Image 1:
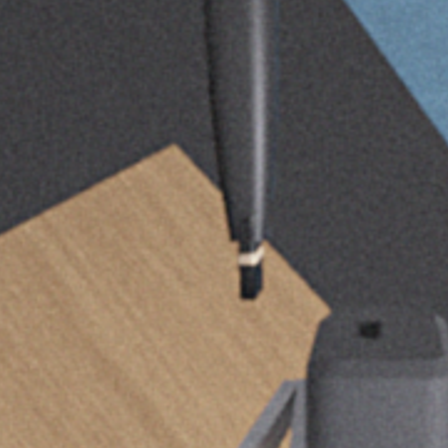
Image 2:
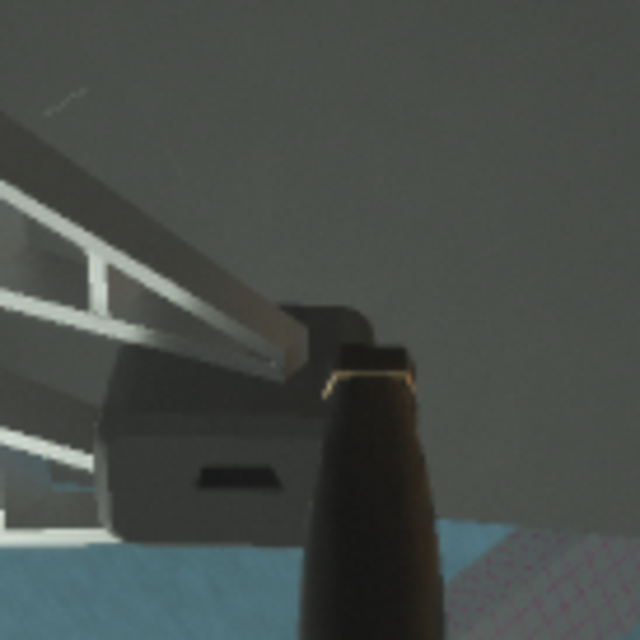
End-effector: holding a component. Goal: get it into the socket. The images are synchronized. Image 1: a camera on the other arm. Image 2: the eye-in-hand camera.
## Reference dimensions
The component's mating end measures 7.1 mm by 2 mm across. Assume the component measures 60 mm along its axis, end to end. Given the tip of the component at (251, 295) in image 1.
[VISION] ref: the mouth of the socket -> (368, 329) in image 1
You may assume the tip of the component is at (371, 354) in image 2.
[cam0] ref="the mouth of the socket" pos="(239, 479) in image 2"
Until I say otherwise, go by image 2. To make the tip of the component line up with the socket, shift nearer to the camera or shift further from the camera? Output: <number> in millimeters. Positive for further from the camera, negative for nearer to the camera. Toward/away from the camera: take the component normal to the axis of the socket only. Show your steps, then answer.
Image 2: tip at (371, 354), socket at (239, 479)
Image 1: tip at (251, 295), socket at (368, 329)
Let g be the gap along the axis, d the offset away from image 2's camera, and s the offset to the right in image 2
s ≈ 10.1 mm
In image 2 it looks -11.3 mm out along the axis: 0.61 g + 0.79 d - 0.04 s = -11.3
In image 1 it looks 3.8 mm out along the axis: 0.97 g - 0.02 d + 0.25 s = 3.8
Solving: g = 1.0 mm, d = -14.6 mm
Answer: 14.6

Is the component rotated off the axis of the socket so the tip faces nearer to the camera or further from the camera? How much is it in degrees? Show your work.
Tip at (371, 354)
30 mm back along its center line: (371, 587)
If it were straight, that would be at (365, 600)
The difference has a component of 12.4 px nearer to the camera
At about 11.67 px/mm, that's 12.4 / 11.67 = 1.1 mm
Its back end leans asin(1.1 / 30) = 2° that way, so its tip points further from the camera
Answer: 2° further
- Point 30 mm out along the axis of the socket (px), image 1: (370, 37)
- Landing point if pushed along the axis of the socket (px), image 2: (371, 347)
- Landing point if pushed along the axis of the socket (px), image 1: (251, 304)

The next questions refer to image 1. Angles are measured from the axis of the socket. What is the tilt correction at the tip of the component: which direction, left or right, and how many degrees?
Left, 2°

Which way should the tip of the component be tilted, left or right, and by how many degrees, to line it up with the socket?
Left, 2 degrees
